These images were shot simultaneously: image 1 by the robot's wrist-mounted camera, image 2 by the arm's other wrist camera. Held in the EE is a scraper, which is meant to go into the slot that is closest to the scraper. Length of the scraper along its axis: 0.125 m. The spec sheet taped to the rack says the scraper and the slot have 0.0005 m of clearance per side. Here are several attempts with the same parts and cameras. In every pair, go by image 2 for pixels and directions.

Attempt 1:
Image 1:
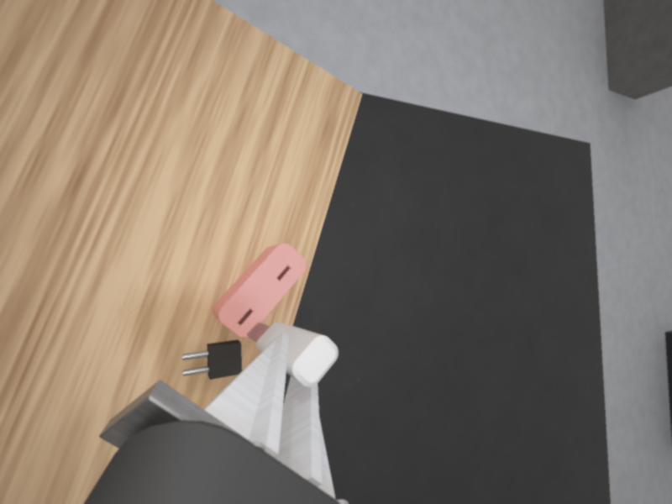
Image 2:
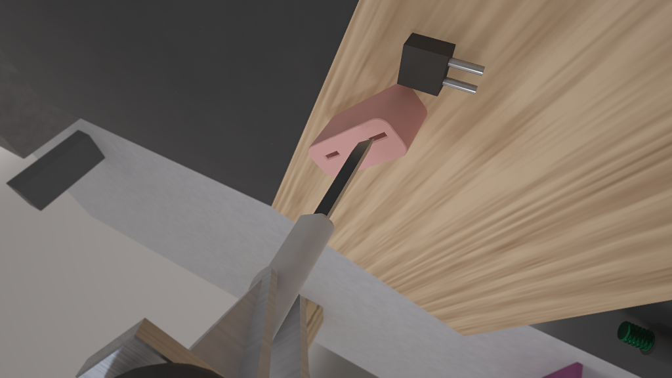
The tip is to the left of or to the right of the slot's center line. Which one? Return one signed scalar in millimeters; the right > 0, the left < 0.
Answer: -4
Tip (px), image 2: (366, 141)
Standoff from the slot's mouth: 12 mm

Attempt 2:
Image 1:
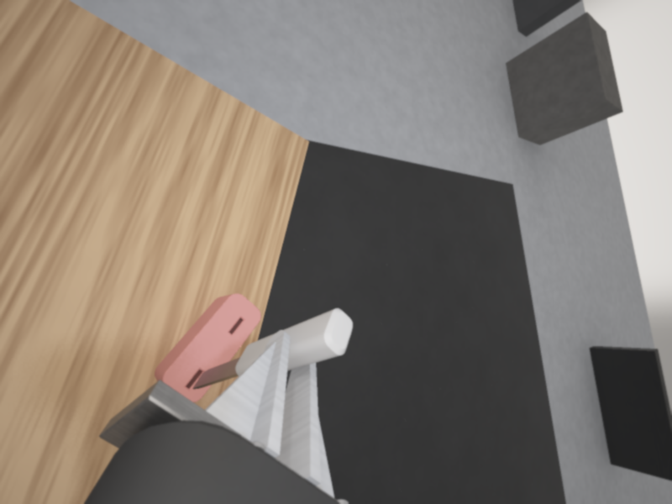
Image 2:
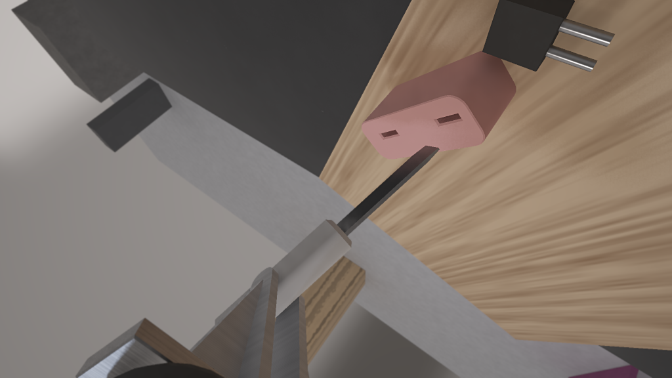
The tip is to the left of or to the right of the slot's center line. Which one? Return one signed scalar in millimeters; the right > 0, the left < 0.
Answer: +2
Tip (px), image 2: (432, 147)
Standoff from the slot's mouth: 17 mm

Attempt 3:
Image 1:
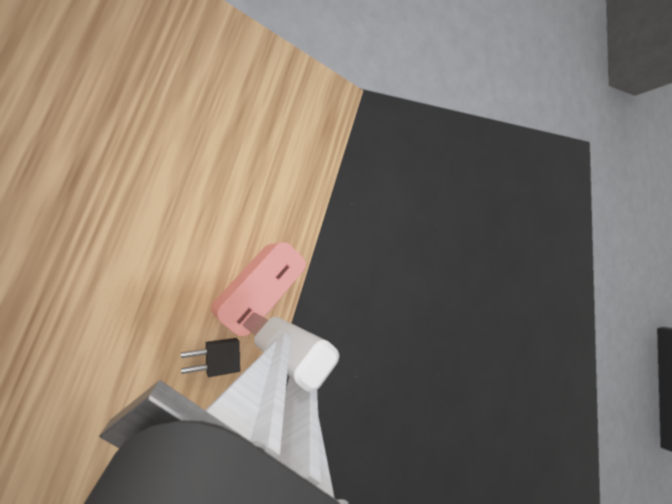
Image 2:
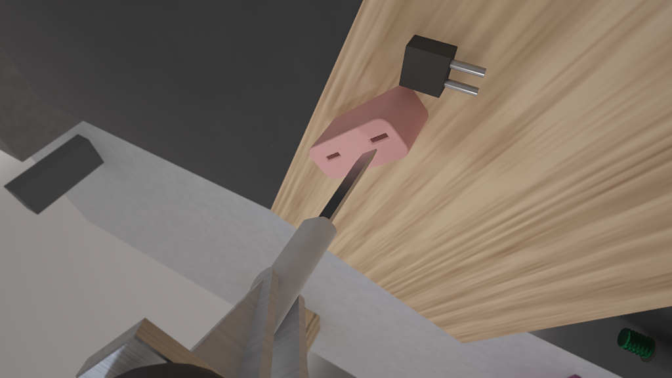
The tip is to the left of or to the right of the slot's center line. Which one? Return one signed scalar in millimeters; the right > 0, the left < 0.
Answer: 0
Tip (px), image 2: (369, 151)
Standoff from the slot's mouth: 12 mm
